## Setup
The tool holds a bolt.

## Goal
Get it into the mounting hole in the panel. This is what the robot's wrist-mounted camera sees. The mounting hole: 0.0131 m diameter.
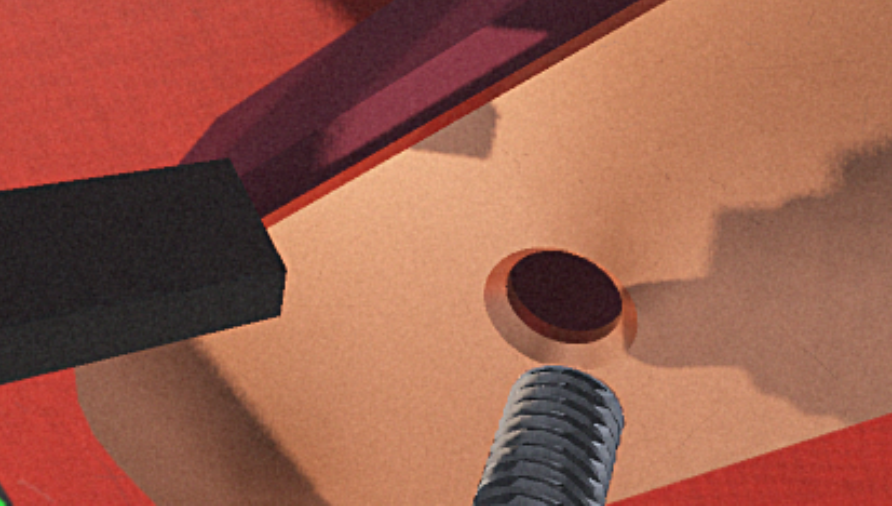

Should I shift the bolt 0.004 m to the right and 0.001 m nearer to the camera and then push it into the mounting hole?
No. That move goes the wrong way. Move the bolt 0.004 m to the left and 0.001 m nearer to the camera. Then push it straight in.

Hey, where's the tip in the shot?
(567, 404)

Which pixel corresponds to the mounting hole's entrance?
(559, 310)

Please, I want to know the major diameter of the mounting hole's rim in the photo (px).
122

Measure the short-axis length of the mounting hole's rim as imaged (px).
88

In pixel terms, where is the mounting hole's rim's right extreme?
(617, 330)

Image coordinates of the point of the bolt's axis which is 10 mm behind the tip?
(545, 482)

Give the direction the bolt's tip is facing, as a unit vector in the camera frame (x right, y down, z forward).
[0.30, -0.45, 0.84]

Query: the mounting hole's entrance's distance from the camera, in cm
13.8 cm

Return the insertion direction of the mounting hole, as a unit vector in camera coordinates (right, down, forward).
[0.30, -0.45, 0.84]

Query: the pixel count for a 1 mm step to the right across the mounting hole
9.3

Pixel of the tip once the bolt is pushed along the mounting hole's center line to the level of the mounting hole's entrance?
(589, 330)
